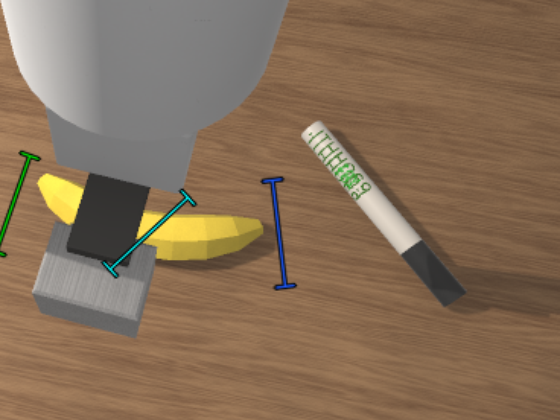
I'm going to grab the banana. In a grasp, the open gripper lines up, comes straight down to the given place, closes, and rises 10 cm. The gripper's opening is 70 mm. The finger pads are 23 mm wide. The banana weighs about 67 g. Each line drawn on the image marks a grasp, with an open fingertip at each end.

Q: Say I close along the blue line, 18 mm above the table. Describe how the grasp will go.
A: The fingers miss it, and close on air.
